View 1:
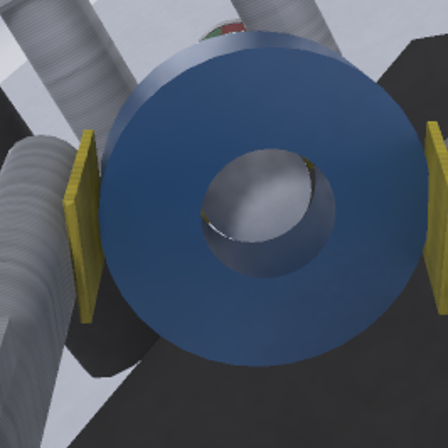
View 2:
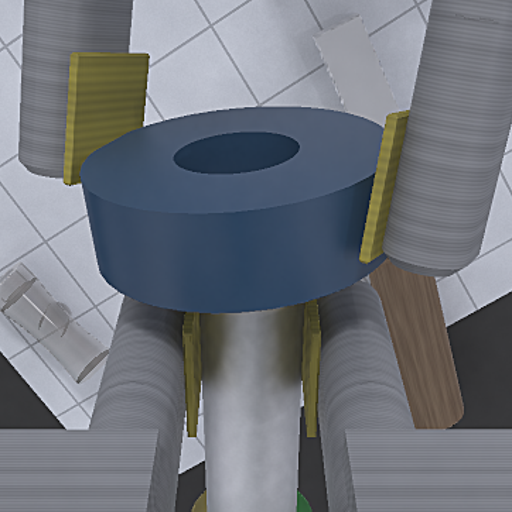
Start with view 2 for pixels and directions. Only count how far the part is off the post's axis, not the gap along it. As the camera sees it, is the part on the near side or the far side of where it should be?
the near side

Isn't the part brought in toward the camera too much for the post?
Yes

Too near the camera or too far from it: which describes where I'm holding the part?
Too near the camera.

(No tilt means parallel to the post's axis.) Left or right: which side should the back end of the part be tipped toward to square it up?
Right

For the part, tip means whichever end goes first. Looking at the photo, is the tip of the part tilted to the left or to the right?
To the right.

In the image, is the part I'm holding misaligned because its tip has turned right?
Yes

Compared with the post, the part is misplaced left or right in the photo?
Left

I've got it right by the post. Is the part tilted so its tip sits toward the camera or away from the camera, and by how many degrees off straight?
Tip toward the camera, 3°

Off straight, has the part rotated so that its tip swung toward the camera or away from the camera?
Toward the camera

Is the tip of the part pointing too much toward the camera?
Yes
